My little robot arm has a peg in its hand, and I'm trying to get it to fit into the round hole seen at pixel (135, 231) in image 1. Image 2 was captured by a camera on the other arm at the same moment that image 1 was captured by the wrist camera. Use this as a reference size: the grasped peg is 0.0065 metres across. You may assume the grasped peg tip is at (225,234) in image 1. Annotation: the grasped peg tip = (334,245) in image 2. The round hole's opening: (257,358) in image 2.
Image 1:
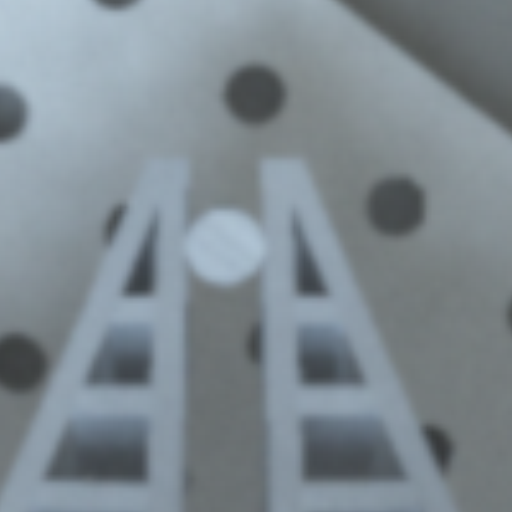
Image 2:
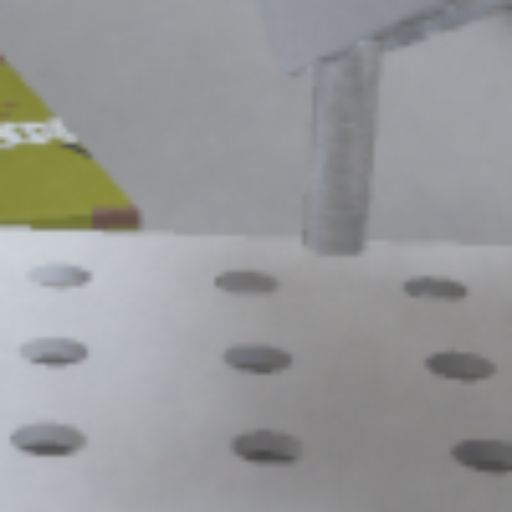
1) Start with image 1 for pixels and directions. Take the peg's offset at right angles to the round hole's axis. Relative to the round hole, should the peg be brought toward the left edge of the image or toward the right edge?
It should be brought toward the left edge.
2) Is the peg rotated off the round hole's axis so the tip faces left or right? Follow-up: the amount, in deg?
0°
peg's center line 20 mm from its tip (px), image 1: (225,241)
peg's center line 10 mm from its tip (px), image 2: (341,153)
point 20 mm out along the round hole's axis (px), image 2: (269,173)
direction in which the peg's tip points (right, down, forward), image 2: [-0.03, 0.93, 0.37]
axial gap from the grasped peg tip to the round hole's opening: 10.2 mm
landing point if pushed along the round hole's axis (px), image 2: (327,336)
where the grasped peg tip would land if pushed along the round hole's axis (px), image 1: (225,232)
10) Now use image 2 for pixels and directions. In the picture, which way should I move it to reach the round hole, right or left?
left
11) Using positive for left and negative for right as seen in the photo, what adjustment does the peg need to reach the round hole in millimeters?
+7.0 mm
